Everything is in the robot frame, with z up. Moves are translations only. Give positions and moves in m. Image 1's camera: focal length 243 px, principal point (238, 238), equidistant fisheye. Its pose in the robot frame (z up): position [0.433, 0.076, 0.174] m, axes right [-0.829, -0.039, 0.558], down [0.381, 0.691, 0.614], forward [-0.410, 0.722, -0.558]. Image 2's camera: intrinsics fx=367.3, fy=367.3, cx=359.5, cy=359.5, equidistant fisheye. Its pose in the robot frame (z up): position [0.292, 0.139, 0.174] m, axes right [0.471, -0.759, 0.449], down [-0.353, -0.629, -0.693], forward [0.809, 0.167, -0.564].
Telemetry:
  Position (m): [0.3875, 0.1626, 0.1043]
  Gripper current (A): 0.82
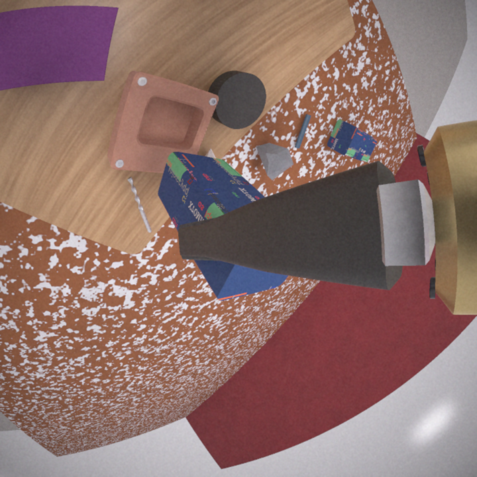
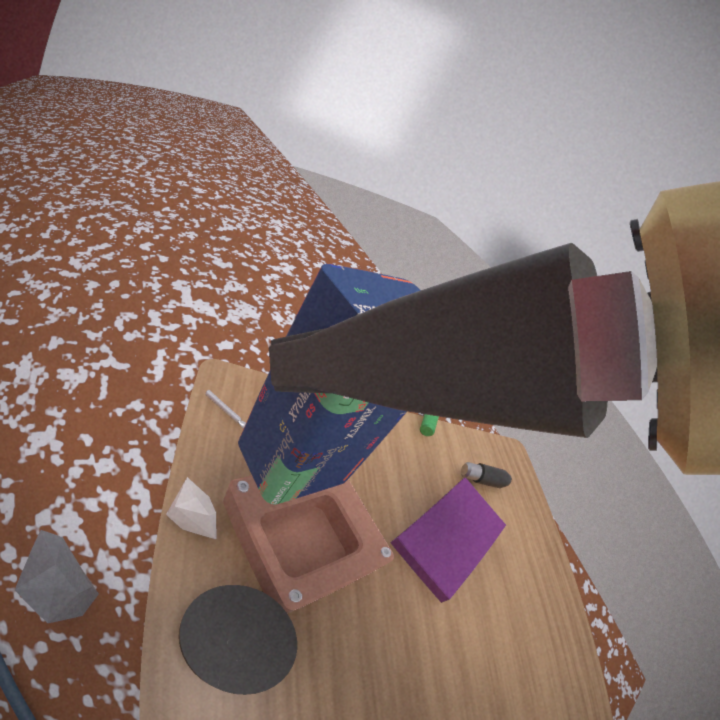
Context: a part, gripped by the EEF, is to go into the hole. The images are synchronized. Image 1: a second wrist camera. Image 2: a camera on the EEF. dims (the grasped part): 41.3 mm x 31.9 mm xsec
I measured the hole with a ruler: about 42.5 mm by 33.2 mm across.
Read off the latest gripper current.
0.82 A
